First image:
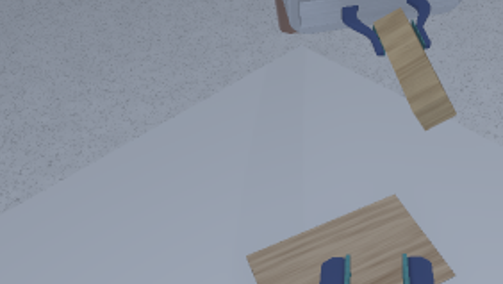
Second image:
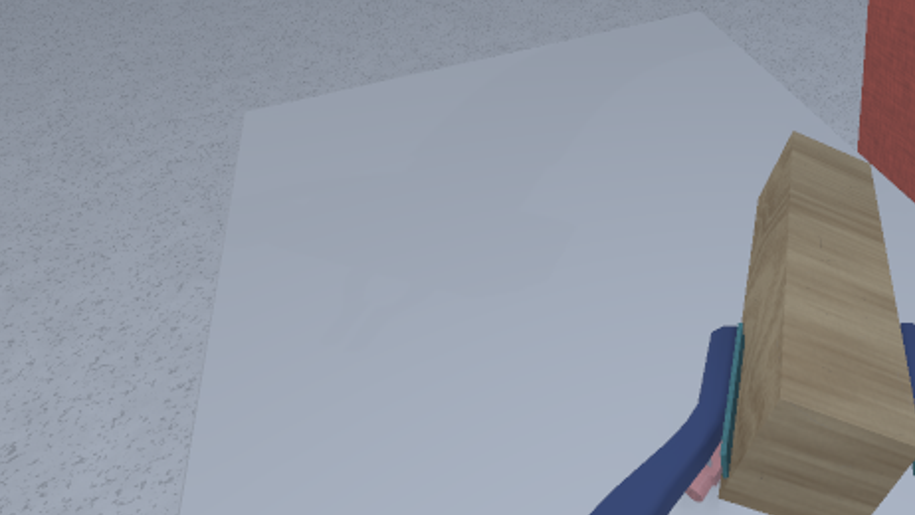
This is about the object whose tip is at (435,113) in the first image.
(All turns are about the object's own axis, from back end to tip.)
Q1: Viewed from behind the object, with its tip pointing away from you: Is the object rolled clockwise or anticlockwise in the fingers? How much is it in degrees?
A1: clockwise, 27°

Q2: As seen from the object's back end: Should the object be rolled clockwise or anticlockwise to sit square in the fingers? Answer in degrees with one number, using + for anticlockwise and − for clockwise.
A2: +27

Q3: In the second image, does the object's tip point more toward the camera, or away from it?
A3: away
